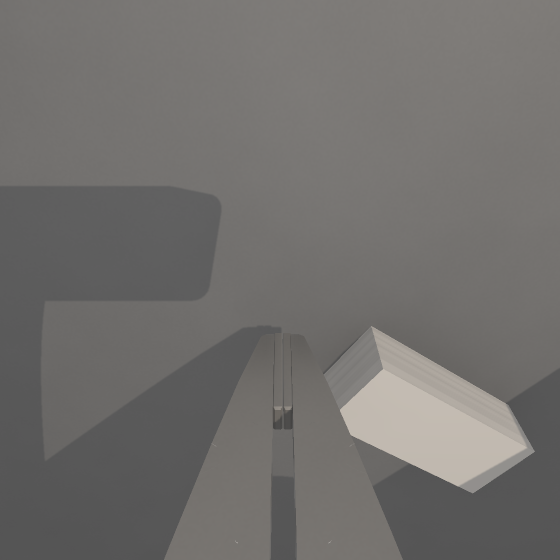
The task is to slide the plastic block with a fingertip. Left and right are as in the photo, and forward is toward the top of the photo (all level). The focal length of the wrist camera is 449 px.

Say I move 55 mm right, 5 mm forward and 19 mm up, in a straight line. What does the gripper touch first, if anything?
Nothing
